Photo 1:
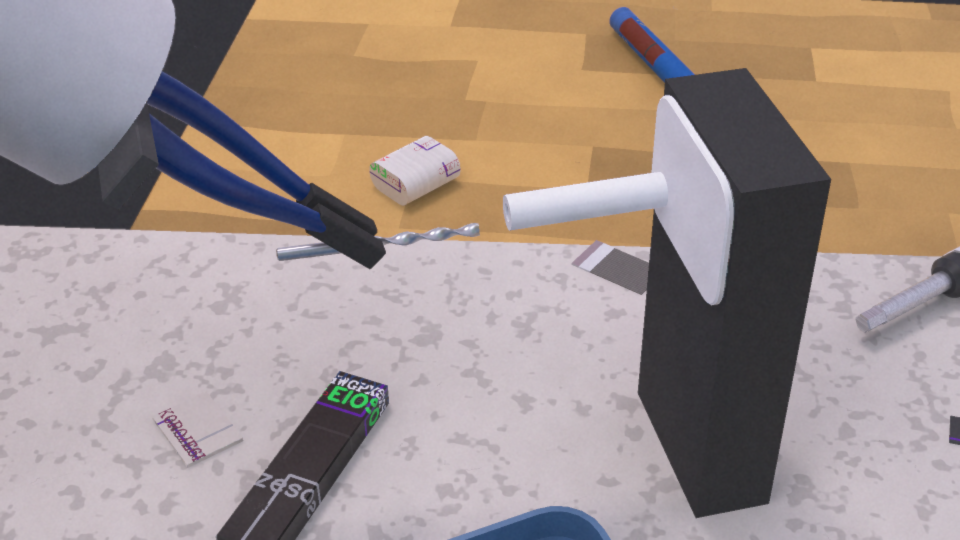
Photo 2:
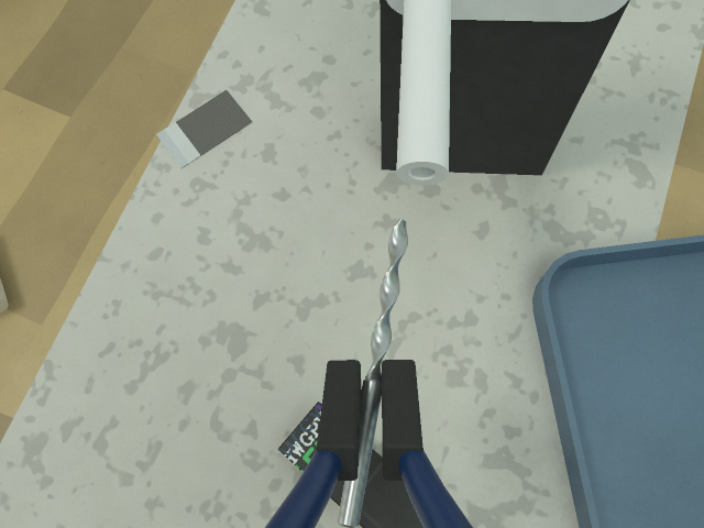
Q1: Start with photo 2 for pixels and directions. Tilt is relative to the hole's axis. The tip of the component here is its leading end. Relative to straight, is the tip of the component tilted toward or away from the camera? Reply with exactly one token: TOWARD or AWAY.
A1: TOWARD
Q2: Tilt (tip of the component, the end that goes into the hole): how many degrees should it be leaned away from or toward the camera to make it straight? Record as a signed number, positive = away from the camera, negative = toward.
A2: 4°
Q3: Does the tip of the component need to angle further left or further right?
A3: Further left
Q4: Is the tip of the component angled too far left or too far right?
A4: Too far right
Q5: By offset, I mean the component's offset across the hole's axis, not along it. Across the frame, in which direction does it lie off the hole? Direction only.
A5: left
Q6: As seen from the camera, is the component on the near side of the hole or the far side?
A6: far
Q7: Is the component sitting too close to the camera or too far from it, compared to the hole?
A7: Too far
